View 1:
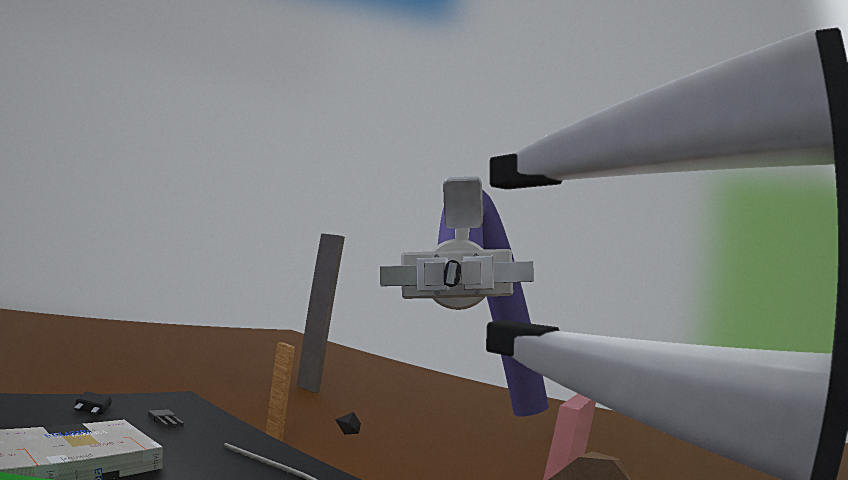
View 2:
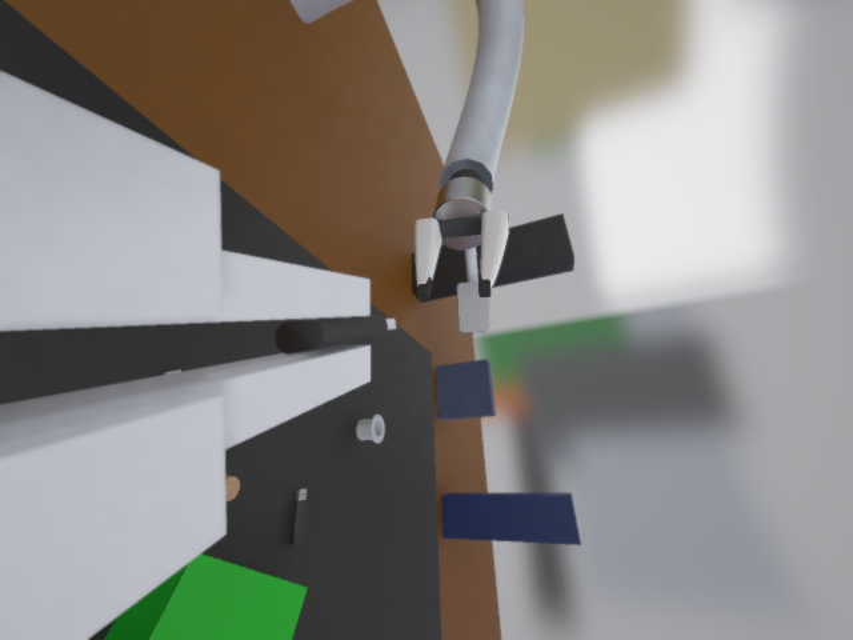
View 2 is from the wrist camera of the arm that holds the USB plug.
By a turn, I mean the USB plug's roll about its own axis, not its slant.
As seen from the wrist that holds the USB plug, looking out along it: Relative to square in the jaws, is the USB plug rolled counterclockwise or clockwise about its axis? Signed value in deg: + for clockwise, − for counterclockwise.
-11
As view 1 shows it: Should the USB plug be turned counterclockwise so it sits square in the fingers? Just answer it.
Yes
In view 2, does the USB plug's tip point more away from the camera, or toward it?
Away
